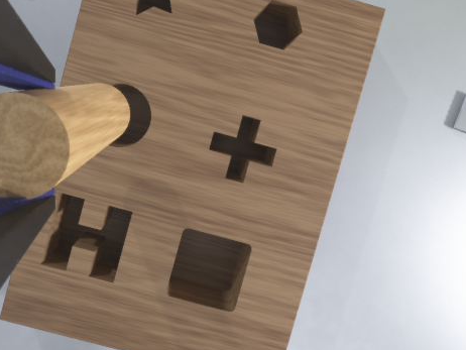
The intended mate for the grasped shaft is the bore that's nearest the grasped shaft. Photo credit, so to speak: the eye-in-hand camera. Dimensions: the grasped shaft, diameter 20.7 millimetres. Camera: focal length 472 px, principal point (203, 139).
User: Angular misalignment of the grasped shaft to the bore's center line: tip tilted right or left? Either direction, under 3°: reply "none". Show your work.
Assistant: Tip at (100, 113)
50 mm back along its center line: (55, 131)
If it were straight, that would be at (59, 113)
The difference has a component of 4.4 px left
At about 4.2 px/mm, that's 4.4 / 4.2 = 1.0 mm
Its back end leans asin(1.0 / 50) = 1° that way, so its tip points right
Answer: none
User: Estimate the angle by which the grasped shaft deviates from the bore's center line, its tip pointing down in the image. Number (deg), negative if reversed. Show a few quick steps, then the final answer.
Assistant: Tip at (100, 113)
50 mm back along its center line: (55, 131)
If it were straight, that would be at (59, 113)
The difference has a component of 17.5 px down in the image
At about 4.18 px/mm, that's 17.5 / 4.18 = 4.2 mm
Its back end leans asin(4.2 / 50) = 5° that way, so its tip points up in the image
Answer: -5
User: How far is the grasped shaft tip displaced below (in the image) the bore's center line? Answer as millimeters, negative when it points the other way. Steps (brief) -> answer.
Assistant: Tip at (100, 113), bore at (119, 115)
Gap along the axis ≈ 23.8 mm
Pushed straight in, it lands at (111, 113)
Its miss has a component of 2.1 px up in the image
Scale that way ≈ 2.53 px/mm
Offset = 2.1 / 2.53 = 0.8 mm
Answer: -0.8
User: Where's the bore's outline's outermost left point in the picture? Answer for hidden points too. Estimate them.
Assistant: (87, 115)
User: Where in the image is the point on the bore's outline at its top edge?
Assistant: (118, 83)
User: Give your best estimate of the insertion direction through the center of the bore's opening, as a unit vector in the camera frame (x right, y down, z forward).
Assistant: [-0.02, -0.06, 1.00]
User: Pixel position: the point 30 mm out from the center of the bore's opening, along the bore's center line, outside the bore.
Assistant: (105, 115)
